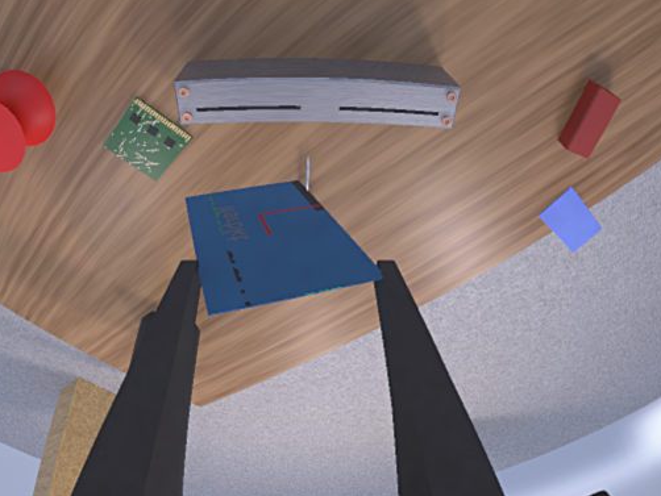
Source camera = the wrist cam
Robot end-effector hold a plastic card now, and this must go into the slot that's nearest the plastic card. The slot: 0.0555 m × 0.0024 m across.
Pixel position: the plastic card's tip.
(242, 188)
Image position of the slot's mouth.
(248, 108)
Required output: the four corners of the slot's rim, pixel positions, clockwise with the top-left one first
(196, 107), (301, 105), (301, 109), (196, 112)
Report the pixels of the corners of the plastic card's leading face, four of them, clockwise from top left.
(187, 196), (295, 180), (295, 181), (188, 198)
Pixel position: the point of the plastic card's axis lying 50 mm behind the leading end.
(269, 238)
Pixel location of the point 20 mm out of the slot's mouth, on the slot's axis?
(244, 124)
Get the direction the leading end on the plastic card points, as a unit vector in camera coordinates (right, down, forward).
[-0.29, -0.48, 0.83]
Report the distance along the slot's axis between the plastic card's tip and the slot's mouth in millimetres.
45.4 mm
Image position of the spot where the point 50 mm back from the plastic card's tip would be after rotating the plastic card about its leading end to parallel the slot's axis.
(231, 267)
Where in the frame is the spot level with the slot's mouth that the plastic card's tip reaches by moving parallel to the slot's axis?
(250, 141)
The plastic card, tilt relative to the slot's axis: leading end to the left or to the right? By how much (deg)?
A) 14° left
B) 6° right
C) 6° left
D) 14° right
A
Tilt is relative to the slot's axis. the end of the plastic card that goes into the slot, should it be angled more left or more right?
right
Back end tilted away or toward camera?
toward
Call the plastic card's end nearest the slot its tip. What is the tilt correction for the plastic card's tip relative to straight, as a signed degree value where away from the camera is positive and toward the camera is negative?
-17°
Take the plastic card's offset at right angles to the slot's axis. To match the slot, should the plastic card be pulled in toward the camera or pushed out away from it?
Pulled in
